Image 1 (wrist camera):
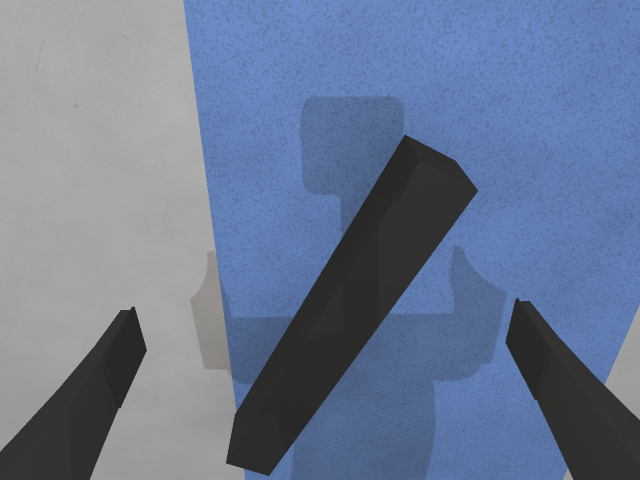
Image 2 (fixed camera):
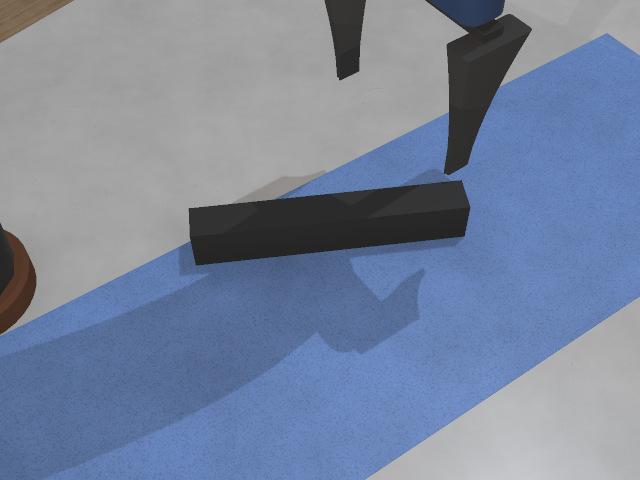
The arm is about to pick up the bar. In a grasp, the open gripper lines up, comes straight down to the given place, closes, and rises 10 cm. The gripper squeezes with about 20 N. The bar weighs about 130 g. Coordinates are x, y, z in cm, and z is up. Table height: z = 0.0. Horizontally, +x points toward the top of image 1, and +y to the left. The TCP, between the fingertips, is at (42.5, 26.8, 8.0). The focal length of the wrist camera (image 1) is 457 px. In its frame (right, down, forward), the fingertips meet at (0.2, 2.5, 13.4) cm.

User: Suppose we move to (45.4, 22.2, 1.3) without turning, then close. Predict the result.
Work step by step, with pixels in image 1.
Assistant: Open fingertips: (302, 156) and (581, 149)
Their height above the table: 1.3 cm
Way in: clear.
The fingers overlap it by 1.9 cm from their tips.
They meet a corner or a slope.
That's too steep for friction to hold.
Answer: It slips out as the fingers close.
